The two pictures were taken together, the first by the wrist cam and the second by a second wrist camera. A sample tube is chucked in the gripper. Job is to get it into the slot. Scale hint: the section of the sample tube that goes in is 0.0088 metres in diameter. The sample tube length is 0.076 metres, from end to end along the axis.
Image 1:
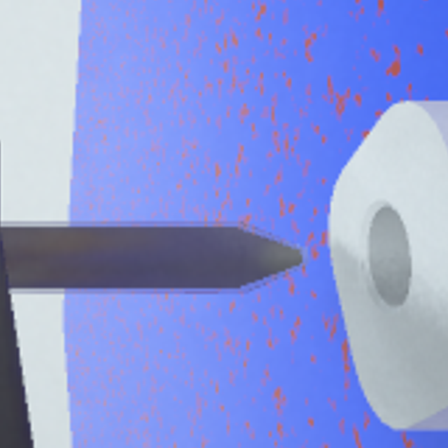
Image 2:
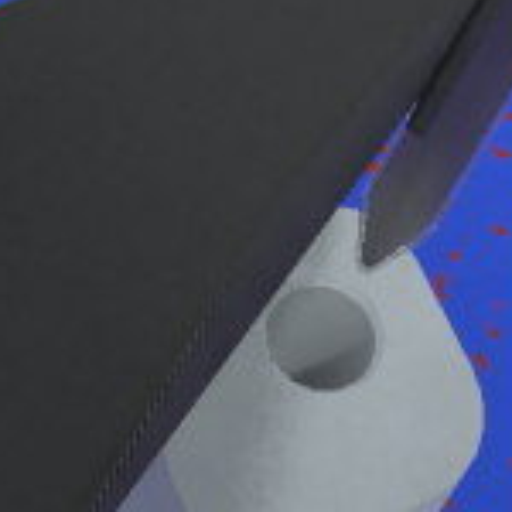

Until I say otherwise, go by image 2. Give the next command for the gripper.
It's lined up and straight, so guide it straight in.

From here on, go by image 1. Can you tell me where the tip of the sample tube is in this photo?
[305, 257]

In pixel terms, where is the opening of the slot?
[383, 255]

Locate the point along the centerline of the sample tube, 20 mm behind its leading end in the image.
[146, 257]

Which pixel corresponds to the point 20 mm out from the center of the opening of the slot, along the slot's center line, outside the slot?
[226, 255]

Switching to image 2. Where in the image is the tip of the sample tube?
[365, 265]

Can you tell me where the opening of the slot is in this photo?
[325, 330]

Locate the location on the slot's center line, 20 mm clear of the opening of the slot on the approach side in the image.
[409, 193]

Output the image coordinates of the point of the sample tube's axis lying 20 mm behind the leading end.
[451, 122]

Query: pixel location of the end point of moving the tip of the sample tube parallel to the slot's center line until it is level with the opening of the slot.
[323, 334]

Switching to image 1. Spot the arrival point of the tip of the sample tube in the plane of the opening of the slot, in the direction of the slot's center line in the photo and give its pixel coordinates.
[385, 257]

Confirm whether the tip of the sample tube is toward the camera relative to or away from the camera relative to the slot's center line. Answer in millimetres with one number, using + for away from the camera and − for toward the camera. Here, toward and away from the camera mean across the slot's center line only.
-0.5
